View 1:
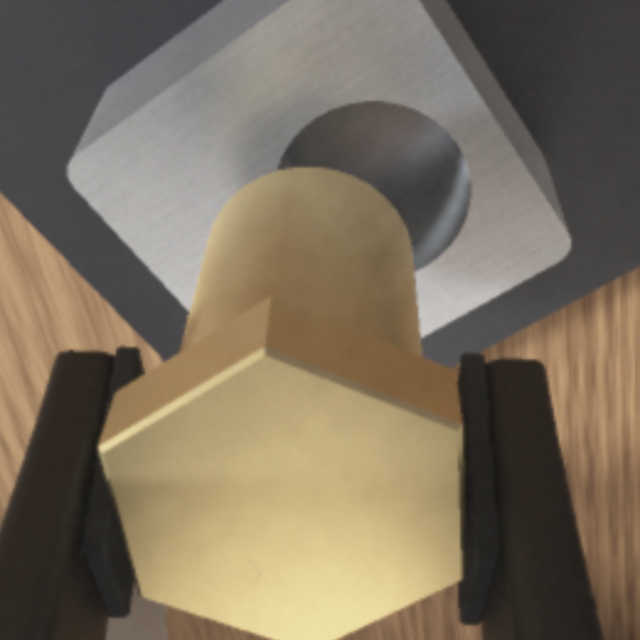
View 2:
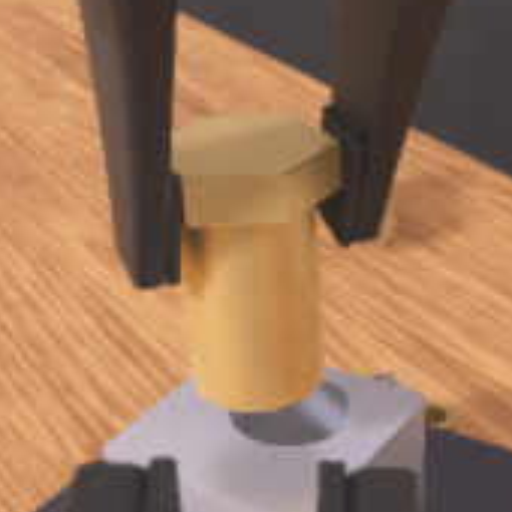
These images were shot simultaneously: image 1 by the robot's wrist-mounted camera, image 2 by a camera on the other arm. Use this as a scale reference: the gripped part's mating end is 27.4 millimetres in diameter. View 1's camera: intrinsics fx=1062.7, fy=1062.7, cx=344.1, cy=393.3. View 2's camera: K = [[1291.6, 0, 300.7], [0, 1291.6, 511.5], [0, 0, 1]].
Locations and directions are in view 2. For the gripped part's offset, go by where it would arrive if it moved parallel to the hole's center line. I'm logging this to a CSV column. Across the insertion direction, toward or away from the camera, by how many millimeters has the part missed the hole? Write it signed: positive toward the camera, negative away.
6.2
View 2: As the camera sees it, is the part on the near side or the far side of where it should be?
the near side
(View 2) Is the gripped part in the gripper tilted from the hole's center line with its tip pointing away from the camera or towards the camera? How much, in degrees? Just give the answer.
2° towards
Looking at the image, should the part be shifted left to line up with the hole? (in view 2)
No
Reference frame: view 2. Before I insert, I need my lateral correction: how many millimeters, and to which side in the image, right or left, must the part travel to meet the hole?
6.6 mm, right
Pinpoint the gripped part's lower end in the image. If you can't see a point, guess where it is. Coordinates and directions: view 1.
(310, 259)
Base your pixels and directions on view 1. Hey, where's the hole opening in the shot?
(372, 196)
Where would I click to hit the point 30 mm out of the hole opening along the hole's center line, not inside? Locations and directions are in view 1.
(374, 312)
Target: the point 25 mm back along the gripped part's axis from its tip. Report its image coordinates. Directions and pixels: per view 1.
(302, 362)
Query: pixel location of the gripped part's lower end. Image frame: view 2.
(259, 382)
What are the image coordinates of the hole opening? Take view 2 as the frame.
(291, 410)
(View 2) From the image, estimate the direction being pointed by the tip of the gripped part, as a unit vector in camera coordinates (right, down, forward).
[0.05, 0.81, 0.58]
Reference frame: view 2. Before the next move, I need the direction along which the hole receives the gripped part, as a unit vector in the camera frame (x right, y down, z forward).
[0.04, 0.79, 0.61]
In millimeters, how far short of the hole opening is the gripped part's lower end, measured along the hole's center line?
11.6 mm
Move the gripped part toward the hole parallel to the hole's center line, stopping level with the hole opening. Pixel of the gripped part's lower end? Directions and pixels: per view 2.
(262, 427)
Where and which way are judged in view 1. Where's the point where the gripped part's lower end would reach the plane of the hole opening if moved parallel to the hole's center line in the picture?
(313, 218)
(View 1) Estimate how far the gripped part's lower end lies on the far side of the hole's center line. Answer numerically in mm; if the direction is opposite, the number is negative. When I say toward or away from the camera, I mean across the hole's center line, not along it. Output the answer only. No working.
3.7
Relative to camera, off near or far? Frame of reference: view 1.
Far
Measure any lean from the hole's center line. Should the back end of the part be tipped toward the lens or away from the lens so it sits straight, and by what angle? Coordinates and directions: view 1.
Away from the lens, 2°
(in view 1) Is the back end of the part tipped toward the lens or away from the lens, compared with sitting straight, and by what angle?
Toward the lens, 2°
